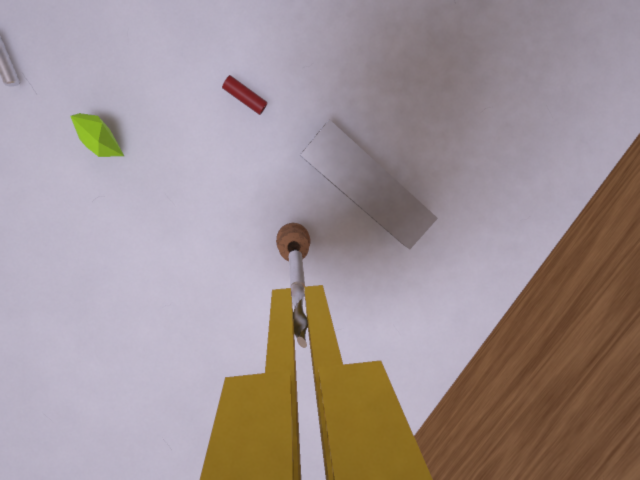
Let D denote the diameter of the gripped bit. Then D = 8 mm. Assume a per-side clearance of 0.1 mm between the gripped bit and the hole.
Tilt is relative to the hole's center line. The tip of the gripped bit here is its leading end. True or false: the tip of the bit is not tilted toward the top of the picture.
False
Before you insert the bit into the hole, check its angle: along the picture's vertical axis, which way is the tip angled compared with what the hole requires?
Up
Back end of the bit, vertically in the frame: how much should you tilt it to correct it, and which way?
20°, up
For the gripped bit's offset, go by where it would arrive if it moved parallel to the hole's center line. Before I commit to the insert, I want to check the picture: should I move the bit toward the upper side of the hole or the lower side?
Move it toward the upper side in the picture.
